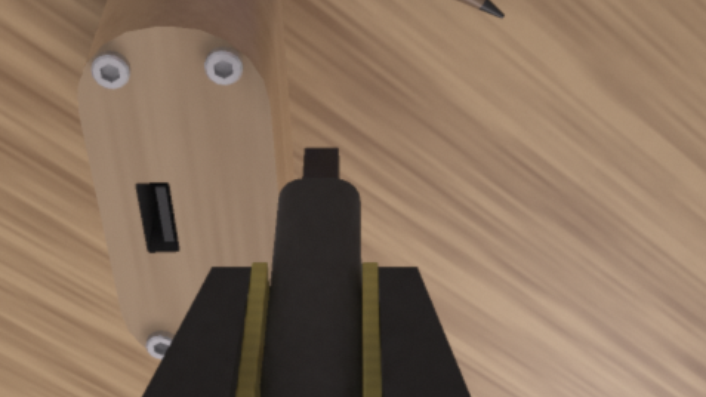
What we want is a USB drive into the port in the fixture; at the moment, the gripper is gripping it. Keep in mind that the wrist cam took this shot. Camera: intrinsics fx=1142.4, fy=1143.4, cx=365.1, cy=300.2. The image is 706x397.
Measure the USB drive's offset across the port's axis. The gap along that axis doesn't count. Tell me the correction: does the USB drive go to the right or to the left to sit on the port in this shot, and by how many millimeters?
To the left, 21.8 millimeters
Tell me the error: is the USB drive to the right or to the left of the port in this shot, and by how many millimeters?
To the right, 21.8 millimeters
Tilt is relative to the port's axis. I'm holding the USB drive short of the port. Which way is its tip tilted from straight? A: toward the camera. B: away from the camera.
B
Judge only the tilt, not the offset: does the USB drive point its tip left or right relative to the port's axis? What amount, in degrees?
1.4° right
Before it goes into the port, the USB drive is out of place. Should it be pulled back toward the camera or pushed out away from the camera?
Pushed out
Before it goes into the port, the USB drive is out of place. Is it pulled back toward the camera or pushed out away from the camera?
Pulled back
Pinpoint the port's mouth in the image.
[158, 218]
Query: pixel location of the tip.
[322, 186]
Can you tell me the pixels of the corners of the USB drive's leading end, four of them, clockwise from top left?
[304, 146], [339, 146], [339, 225], [306, 225]
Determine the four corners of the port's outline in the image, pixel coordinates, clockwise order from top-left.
[134, 183], [169, 181], [180, 252], [147, 253]
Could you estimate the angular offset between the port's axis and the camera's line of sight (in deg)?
36.4
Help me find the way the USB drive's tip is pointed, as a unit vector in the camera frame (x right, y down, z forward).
[-0.01, -0.60, 0.80]
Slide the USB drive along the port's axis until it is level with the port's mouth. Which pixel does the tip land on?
[322, 148]
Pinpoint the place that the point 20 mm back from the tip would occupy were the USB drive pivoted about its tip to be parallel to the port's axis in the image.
[321, 282]
